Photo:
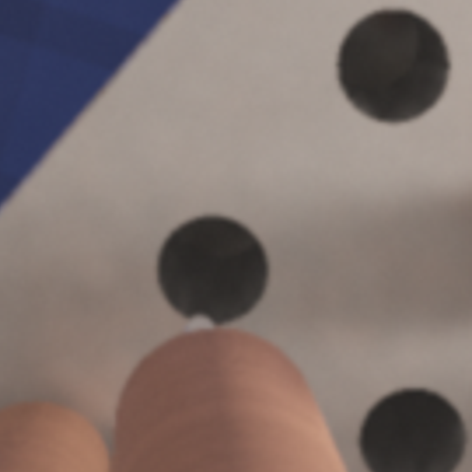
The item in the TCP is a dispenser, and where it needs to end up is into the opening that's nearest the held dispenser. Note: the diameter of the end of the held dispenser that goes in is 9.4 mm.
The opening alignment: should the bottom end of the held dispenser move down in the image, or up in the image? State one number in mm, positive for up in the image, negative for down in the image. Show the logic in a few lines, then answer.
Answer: Tip at (199, 326), opening at (212, 270)
Gap along the axis ≈ 11.1 mm
Pushed straight in, it lands at (203, 298)
Its miss has a component of 28.3 px down in the image
Scale that way ≈ 10.94 px/mm
Offset = 28.3 / 10.94 = 2.6 mm
=> 2.6
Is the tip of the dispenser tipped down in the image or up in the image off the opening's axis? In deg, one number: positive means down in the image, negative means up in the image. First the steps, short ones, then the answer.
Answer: Tip at (199, 326)
30 mm back along its center line: (214, 411)
If it were straight, that would be at (183, 429)
The difference has a component of 16.3 px up in the image
At about 14.38 px/mm, that's 16.3 / 14.38 = 1.1 mm
Its back end leans asin(1.1 / 30) = 2° that way, so its tip points down in the image
=> 2
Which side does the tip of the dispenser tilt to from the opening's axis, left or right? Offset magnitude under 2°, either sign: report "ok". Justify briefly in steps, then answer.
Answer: Tip at (199, 326)
30 mm back along its center line: (214, 411)
If it were straight, that would be at (183, 429)
The difference has a component of 31.4 px right
At about 15.08 px/mm, that's 31.4 / 15.08 = 2.1 mm
Its back end leans asin(2.1 / 30) = 4° that way, so its tip points left
=> left
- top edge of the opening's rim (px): (211, 215)
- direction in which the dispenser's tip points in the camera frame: [-0.16, -0.21, 0.96]
